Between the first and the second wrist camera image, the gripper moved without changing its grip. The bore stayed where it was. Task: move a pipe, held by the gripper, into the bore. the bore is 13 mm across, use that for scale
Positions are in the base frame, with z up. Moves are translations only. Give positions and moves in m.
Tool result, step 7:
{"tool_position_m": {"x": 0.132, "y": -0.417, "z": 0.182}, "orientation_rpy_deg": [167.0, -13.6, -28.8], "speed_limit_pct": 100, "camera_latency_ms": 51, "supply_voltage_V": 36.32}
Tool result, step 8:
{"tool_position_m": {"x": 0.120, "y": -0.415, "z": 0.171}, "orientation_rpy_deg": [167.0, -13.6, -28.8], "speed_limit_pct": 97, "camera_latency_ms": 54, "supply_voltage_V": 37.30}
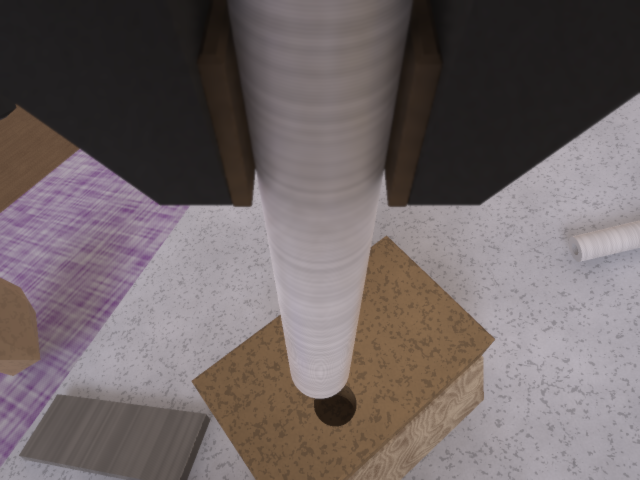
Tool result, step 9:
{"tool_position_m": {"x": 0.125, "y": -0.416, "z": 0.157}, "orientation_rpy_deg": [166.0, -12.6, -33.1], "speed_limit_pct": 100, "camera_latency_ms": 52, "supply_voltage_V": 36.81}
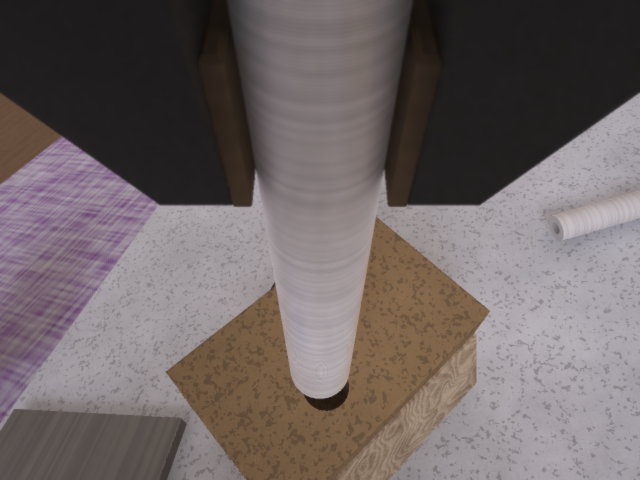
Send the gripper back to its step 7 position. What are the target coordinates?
{"x": 0.132, "y": -0.417, "z": 0.182}
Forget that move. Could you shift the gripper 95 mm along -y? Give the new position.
{"x": 0.125, "y": -0.511, "z": 0.157}
